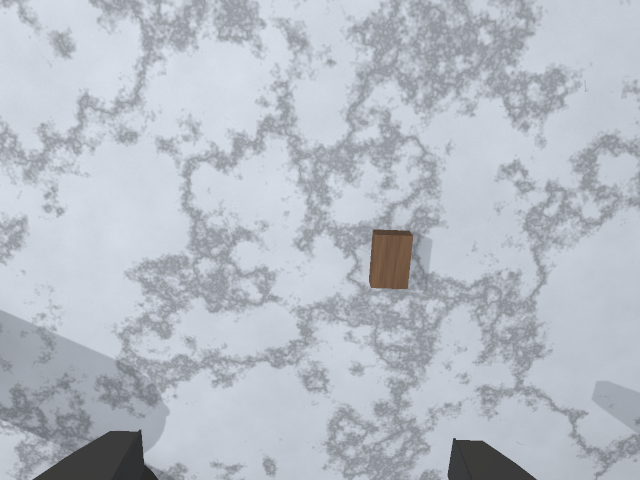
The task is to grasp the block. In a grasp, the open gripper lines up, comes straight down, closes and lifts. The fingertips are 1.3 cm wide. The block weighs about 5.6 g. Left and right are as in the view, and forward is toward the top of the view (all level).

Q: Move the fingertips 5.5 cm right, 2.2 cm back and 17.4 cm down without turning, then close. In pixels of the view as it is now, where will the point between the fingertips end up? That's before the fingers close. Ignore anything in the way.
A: [392, 281]

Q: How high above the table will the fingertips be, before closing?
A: 0.3 cm

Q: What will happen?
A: It's held firmly, and lifts cleanly.

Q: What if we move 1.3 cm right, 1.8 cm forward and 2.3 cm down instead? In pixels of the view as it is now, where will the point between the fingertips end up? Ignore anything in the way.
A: [340, 348]

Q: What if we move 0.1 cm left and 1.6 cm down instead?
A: [296, 414]

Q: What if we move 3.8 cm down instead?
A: [301, 372]
